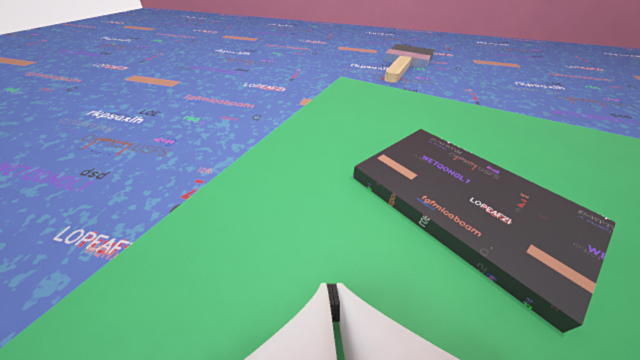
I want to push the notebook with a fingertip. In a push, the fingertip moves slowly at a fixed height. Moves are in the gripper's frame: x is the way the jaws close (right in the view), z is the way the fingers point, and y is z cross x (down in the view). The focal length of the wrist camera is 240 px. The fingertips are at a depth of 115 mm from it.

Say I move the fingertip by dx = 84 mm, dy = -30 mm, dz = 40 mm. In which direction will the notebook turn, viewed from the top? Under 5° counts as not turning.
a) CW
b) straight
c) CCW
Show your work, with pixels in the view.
The push goes from [331, 291] to [455, 209].
In the view, it goes mostly right.
The center of mass is at [468, 197].
The push's line passes through the center of mass.
Pushing right, through the center of mass, slides it with almost no turn.
Answer: b
